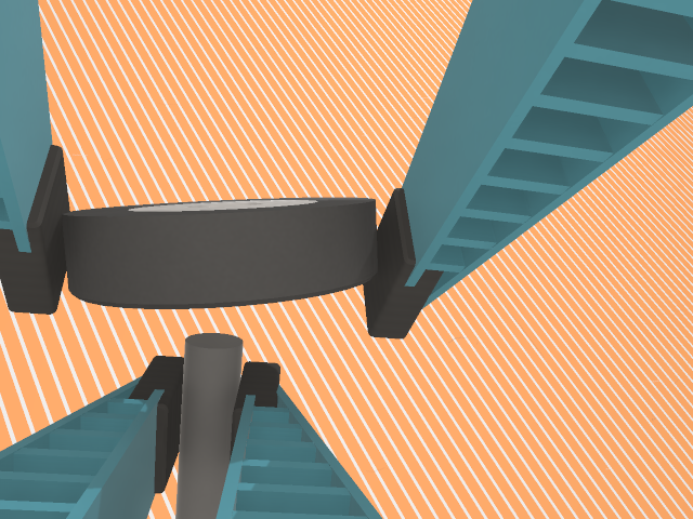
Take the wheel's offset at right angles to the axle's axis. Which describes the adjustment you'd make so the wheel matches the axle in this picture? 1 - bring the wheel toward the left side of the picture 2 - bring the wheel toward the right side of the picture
1
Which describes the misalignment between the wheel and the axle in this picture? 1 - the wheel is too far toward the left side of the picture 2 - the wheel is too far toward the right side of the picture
2
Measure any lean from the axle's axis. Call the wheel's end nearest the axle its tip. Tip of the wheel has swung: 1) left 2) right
2
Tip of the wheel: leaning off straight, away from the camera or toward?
Toward
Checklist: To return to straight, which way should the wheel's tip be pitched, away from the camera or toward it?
The tip should be pitched 2.1° away from the camera.
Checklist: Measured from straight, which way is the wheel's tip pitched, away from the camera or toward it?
The tip is pitched 2.1° toward the camera.
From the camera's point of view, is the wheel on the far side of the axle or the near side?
The near side
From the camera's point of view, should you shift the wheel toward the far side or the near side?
The far side
